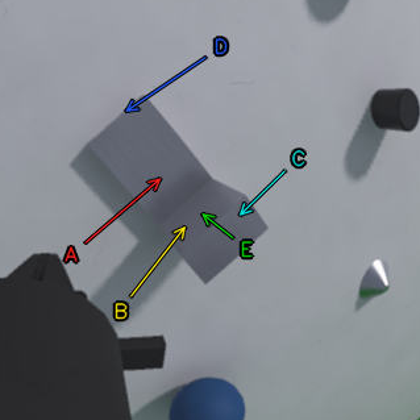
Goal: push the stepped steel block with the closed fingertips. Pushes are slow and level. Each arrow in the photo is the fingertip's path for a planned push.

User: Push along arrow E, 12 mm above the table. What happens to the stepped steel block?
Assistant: It slides along with almost no turn.
